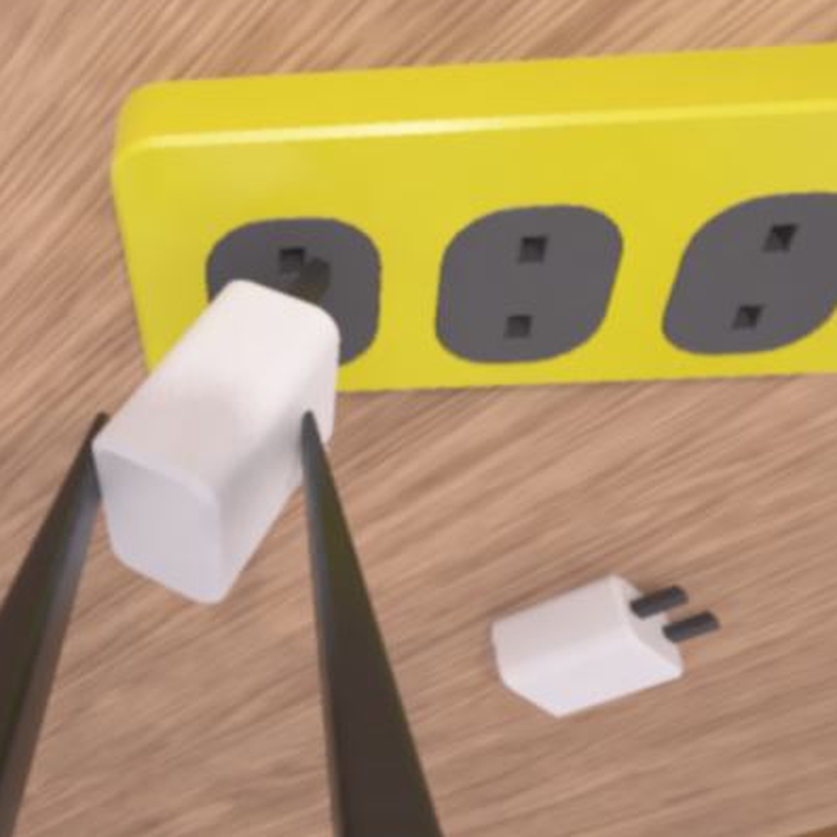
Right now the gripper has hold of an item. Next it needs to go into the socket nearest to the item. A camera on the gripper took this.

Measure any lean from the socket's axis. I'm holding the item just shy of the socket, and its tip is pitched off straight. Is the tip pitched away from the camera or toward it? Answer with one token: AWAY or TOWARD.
AWAY

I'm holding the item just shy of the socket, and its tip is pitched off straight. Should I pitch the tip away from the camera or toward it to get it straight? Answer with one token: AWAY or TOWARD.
TOWARD

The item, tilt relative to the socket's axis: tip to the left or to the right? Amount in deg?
29 degrees right

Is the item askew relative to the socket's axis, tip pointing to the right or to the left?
Right

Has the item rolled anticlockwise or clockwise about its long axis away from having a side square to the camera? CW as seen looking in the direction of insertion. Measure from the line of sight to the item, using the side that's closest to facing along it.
Anticlockwise

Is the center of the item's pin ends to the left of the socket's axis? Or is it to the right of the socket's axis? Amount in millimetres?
5 mm right

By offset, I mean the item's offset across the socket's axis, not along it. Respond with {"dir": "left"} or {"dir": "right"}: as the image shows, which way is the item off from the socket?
{"dir": "right"}

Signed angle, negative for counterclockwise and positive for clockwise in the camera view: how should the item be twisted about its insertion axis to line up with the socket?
-3°

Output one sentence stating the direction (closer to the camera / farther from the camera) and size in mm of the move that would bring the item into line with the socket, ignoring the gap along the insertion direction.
Move it 2 mm closer to the camera.

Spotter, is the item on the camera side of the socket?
No

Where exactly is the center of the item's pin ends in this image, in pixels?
(320, 309)

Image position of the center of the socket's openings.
(294, 301)

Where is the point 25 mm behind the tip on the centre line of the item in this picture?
(263, 385)

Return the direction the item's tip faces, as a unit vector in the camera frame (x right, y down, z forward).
[0.50, -0.62, 0.60]

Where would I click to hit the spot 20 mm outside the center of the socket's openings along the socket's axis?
(297, 371)

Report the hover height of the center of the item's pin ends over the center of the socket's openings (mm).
1

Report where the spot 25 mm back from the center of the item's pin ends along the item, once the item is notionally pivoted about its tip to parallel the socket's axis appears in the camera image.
(326, 398)

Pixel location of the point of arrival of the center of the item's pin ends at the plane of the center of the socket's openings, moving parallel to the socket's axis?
(320, 305)
